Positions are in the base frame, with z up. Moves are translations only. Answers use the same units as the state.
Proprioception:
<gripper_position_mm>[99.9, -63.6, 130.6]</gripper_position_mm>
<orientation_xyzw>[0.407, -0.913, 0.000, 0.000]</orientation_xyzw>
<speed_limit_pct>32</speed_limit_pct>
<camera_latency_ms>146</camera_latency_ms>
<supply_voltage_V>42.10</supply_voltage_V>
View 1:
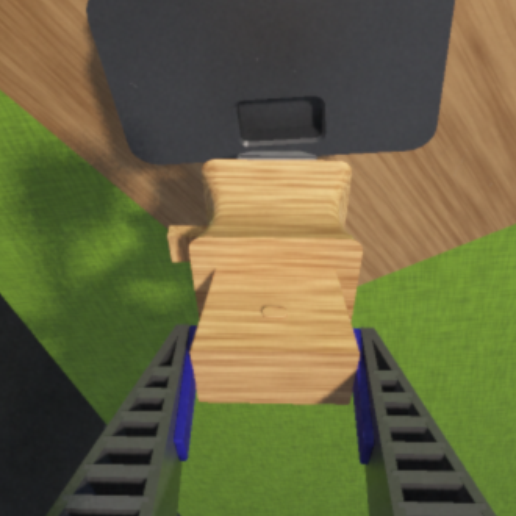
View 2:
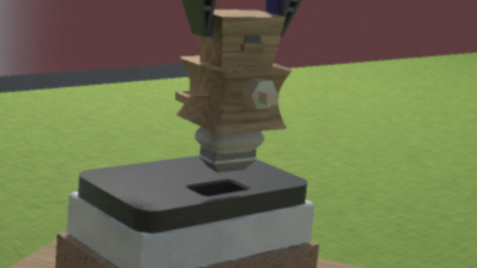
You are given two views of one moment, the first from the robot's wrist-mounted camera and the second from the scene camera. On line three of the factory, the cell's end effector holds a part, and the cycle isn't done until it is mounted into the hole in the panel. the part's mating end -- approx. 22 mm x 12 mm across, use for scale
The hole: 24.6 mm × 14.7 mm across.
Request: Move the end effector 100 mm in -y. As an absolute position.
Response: [99.9, -163.6, 130.6]
